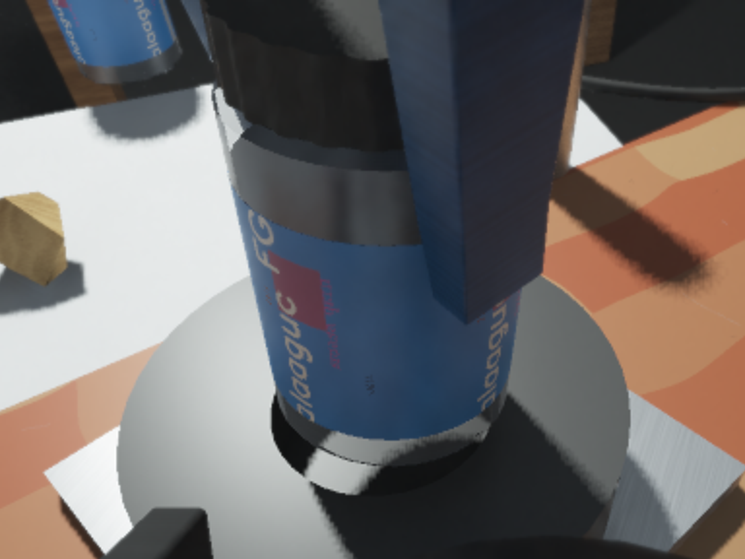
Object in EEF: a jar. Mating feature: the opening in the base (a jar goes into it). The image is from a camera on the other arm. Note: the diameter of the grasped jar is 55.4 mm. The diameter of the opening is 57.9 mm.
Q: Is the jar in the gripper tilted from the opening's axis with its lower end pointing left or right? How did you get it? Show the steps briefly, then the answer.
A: Lower end at (393, 383)
50 mm back along its center line: (386, 191)
If it were straight, that would be at (363, 200)
The difference has a component of 25.2 px right
At about 5.36 px/mm, that's 25.2 / 5.36 = 4.7 mm
Its back end leans asin(4.7 / 50) = 5° that way, so its lower end points left
Answer: Left
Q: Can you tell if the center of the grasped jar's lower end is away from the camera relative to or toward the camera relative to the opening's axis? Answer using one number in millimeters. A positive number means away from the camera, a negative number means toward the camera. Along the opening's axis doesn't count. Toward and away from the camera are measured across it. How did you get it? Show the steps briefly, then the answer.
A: Lower end at (393, 383), opening at (382, 402)
Gap along the axis ≈ 9.8 mm
Pushed straight in, it lands at (398, 409)
Its miss has a component of 10.0 px toward the camera
Scale that way ≈ 2.94 px/mm
Offset = 10.0 / 2.94 = 3.4 mm
Answer: -3.4
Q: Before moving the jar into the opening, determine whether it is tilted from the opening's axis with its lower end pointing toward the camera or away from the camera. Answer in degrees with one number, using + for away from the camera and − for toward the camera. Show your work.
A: If it were straight, the jar would be seen about 43° from end-on
It's seen about 46° from end-on
Its back end leans 46 - 43 = 3° away from the camera, so its lower end points toward the camera
Answer: -3
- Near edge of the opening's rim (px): (398, 493)
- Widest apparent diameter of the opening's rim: 225 px
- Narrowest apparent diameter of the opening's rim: 168 px
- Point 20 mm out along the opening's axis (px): (371, 346)
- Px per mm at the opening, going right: 3.9
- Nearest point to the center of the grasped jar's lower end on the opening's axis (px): (377, 376)
